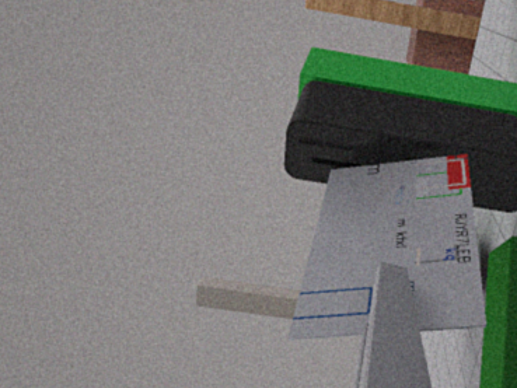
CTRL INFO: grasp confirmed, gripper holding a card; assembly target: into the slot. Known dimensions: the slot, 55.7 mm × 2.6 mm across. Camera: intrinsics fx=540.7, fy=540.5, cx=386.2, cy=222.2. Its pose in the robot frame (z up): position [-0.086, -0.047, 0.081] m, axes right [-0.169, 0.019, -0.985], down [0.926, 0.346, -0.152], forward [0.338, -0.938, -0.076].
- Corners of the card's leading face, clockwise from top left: (334, 169), (463, 154), (463, 156), (334, 171)
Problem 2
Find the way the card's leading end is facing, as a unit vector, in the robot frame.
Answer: [-0.32, -0.95, -0.02]
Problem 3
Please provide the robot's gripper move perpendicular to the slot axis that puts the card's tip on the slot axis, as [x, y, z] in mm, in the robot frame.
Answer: [5.2, -1.4, 5.8]
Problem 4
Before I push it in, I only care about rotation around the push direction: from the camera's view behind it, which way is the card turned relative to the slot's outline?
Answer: Counterclockwise
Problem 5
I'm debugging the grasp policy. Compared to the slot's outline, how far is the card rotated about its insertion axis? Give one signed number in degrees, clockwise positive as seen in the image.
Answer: -19°
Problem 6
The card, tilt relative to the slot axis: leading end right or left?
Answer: Right
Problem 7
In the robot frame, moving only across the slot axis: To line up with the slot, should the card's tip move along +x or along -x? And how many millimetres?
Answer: 5.2 mm +x
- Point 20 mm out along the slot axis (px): (379, 198)
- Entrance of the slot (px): (381, 170)
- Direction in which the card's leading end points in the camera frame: [0.06, -0.62, 0.78]
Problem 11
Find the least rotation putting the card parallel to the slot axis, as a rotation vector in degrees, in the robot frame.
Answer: [-1, 0, 3]
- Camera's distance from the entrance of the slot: 21.7 cm
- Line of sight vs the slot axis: 30 deg
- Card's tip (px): (397, 162)
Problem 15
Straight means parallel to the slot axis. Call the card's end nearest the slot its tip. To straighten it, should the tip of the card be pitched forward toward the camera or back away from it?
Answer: The tip should be pitched back away from the camera.
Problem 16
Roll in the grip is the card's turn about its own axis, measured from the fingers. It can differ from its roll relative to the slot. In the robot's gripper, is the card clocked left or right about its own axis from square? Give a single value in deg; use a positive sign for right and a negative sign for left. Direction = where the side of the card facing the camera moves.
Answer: -25
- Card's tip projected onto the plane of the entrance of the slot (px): (397, 161)
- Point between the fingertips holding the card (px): (386, 281)
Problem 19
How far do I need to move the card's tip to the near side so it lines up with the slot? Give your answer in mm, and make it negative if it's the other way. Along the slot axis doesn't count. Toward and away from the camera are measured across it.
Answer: -4.6
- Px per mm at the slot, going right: 2.5
